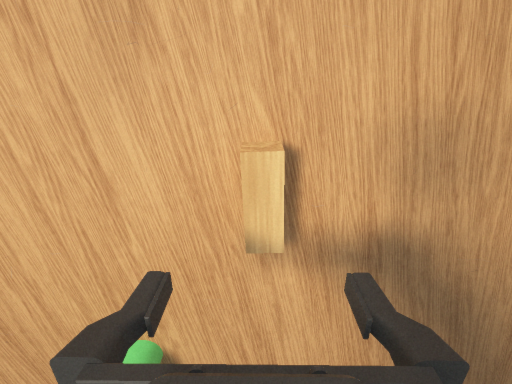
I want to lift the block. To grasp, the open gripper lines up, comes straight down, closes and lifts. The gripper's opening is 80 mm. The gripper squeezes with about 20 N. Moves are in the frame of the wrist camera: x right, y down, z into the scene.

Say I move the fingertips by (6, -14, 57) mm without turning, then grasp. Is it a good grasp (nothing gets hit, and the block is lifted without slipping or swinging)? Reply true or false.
false
